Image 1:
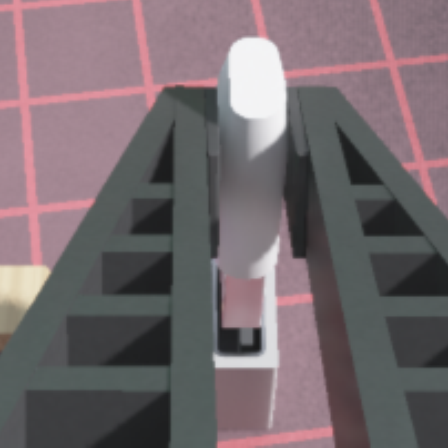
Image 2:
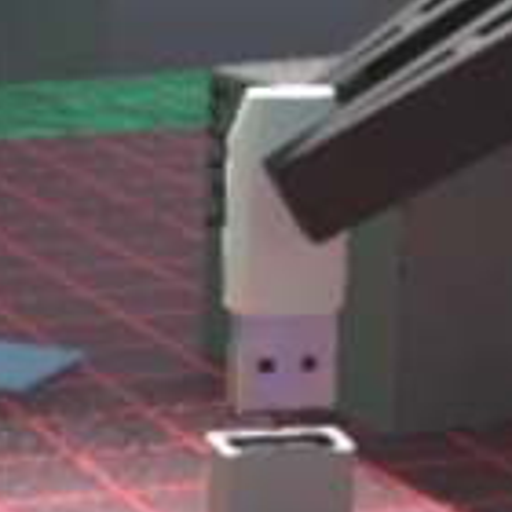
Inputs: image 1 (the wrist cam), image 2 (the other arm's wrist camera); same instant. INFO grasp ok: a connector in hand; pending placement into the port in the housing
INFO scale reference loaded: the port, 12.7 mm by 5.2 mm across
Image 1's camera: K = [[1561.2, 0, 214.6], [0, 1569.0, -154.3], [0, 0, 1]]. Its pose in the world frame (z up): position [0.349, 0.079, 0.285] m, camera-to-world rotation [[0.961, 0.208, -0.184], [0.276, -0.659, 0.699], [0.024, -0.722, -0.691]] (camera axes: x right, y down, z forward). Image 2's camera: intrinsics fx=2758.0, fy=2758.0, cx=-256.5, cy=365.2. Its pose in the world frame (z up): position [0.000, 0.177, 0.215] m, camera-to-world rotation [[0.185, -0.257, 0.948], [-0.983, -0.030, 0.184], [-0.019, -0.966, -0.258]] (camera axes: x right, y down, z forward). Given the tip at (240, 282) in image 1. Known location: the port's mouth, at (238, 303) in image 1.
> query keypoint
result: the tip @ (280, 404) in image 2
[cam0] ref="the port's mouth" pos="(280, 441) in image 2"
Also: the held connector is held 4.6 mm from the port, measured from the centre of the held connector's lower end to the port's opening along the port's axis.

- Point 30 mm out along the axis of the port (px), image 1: (248, 154)
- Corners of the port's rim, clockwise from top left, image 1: (216, 256), (259, 256), (262, 353), (217, 353)
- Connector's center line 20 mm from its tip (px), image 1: (247, 183)
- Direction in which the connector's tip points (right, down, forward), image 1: [-0.03, 0.72, 0.69]
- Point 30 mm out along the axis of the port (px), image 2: (288, 199)
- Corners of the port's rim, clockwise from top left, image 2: (223, 437), (324, 432), (337, 444), (235, 449)
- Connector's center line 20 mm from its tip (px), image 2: (285, 244)
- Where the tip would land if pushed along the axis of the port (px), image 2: (279, 441)
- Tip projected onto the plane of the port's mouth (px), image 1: (239, 302)

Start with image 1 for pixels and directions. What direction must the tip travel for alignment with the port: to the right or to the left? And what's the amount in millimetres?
0 mm
